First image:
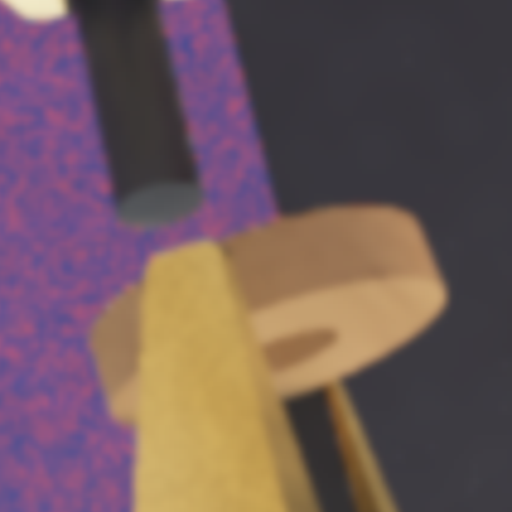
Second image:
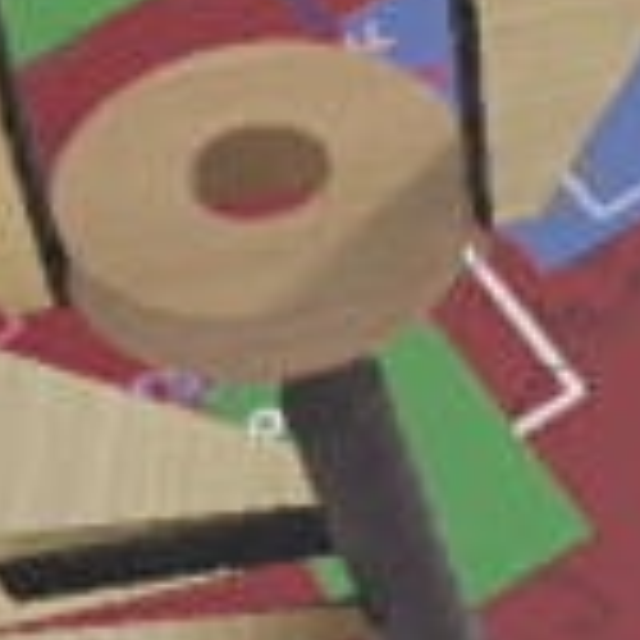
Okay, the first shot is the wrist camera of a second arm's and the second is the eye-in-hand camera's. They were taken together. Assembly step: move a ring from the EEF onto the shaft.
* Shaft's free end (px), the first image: (161, 206)
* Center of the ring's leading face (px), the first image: (254, 283)
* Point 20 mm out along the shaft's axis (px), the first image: (225, 493)
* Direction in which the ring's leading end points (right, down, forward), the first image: [-0.31, -0.81, 0.50]
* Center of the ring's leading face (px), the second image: (268, 237)
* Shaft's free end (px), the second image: (331, 391)
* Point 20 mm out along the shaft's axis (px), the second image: (237, 147)
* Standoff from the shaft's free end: 8 mm
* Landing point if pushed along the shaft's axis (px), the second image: (304, 328)
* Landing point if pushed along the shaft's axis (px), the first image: (227, 176)
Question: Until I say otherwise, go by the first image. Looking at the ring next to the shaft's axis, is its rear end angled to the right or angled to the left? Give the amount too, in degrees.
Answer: Right, 5 degrees
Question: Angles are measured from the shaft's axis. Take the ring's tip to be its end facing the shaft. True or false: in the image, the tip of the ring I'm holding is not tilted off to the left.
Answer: False
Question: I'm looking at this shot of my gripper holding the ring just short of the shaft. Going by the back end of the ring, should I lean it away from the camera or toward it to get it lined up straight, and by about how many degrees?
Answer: Toward the camera, 8°
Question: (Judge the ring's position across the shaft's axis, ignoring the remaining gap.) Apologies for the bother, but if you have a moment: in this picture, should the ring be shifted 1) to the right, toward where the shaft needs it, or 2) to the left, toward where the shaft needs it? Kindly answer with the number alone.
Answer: 2
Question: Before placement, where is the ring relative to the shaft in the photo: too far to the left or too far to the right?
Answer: It's too far to the right.
